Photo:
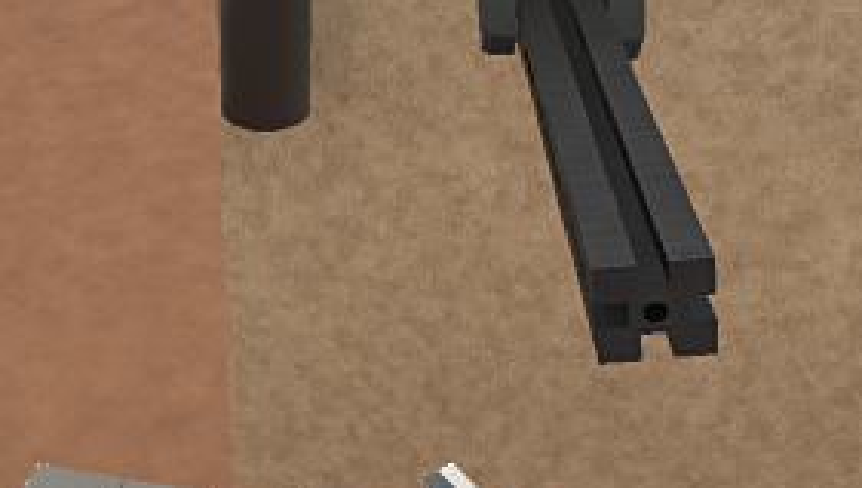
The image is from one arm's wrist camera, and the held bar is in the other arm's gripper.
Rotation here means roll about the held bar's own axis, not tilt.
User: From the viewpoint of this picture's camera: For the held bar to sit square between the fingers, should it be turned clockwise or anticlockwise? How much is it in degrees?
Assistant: 9.7° clockwise
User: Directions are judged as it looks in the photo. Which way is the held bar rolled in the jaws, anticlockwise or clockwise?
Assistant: Anticlockwise
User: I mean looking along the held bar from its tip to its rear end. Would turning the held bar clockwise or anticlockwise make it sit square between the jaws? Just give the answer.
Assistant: Clockwise
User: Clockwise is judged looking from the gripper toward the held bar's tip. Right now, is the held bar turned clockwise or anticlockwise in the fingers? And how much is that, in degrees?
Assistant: 9.7° clockwise
